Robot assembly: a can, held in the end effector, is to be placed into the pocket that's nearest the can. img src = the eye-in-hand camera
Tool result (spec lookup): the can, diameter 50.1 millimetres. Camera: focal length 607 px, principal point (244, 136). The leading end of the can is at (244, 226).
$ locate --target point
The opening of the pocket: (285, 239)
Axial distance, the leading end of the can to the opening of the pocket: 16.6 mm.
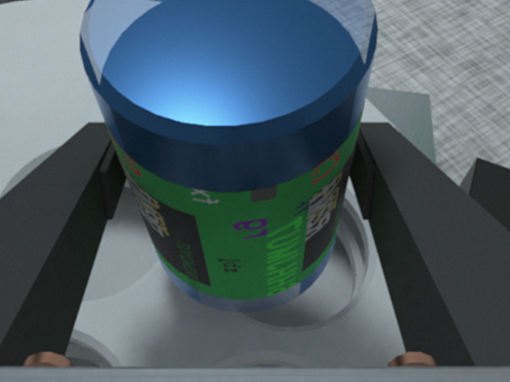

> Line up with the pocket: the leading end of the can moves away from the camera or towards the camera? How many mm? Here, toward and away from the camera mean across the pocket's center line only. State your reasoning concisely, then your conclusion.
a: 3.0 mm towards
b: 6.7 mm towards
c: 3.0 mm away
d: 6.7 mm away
Leading end at (244, 226), pocket at (285, 239)
Gap along the axis ≈ 16.6 mm
Pushed straight in, it lands at (241, 250)
Its miss has a component of 20.3 px towards the camera
Scale that way ≈ 3.04 px/mm
Offset = 20.3 / 3.04 = 6.7 mm
Final answer: d
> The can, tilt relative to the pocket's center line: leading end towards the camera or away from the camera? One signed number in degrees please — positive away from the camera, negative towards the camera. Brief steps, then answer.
Leading end at (244, 226)
50 mm back along its center line: (236, 122)
If it were straight, that would be at (259, 122)
The difference has a component of 5.0 px towards the camera
At about 3.88 px/mm, that's 5.0 / 3.88 = 1.3 mm
Its tail end leans asin(1.3 / 50) = 1° that way, so its leading end points away from the camera
Final answer: 1
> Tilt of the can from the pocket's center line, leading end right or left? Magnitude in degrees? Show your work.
Leading end at (244, 226)
50 mm back along its center line: (236, 122)
If it were straight, that would be at (259, 122)
The difference has a component of 22.6 px left
At about 4.75 px/mm, that's 22.6 / 4.75 = 4.8 mm
Its tail end leans asin(4.8 / 50) = 6° that way, so its leading end points right
Final answer: Right, 6°
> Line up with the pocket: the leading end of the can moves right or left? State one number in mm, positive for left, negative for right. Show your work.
Leading end at (244, 226), pocket at (285, 239)
Gap along the axis ≈ 16.6 mm
Pushed straight in, it lands at (241, 250)
Its miss has a component of 41.5 px left
Scale that way ≈ 3.31 px/mm
Offset = 41.5 / 3.31 = 12.5 mm
Final answer: -12.5
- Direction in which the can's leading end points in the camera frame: [0.04, 0.56, 0.83]
